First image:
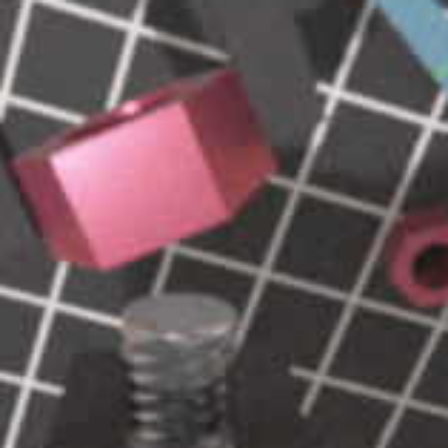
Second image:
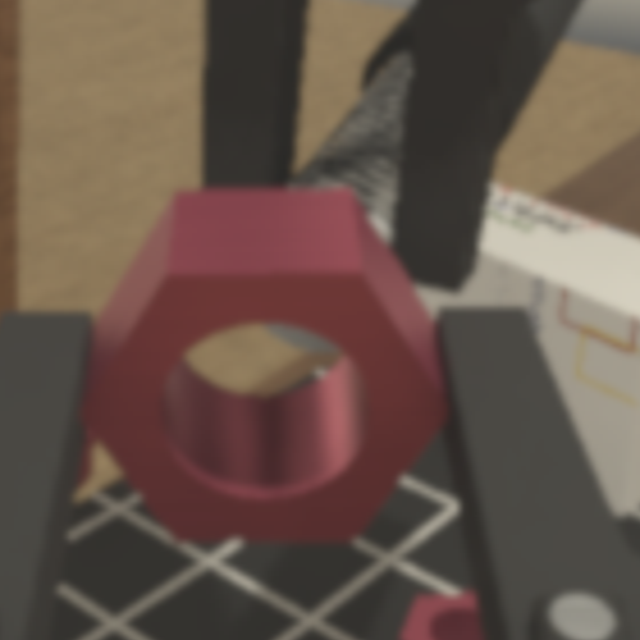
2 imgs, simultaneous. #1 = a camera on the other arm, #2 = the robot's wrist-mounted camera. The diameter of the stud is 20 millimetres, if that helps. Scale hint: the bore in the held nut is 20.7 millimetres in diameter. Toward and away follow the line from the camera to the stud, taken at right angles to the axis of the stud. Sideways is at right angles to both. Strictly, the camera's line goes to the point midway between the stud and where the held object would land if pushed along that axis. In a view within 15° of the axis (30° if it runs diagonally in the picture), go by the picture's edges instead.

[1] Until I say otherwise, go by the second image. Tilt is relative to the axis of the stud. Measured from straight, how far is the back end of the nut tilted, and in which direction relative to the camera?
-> 12.5°, toward the camera
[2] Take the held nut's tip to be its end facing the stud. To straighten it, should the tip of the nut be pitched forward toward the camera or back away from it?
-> The tip should be pitched forward toward the camera.
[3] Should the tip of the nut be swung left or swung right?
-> It should be swung right.
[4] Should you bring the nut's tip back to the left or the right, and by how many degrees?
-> The right, 19.3°
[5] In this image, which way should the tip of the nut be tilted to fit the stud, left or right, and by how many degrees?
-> Right, 19.3 degrees
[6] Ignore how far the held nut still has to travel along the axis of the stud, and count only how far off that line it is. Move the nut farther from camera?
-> Yes
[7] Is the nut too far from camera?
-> No
